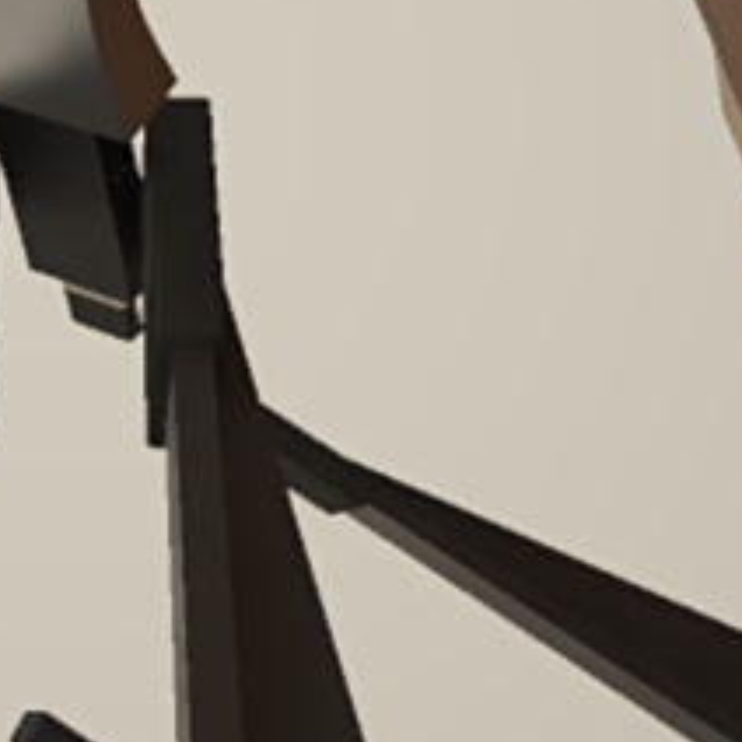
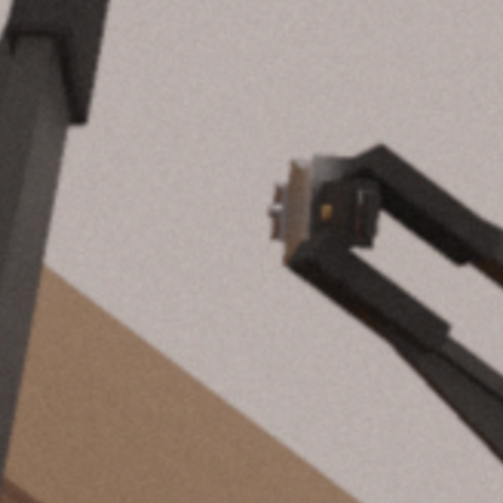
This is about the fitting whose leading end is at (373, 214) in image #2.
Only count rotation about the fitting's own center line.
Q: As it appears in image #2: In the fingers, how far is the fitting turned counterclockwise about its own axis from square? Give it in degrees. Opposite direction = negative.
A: 31.2
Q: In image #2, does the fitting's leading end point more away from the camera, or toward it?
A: toward
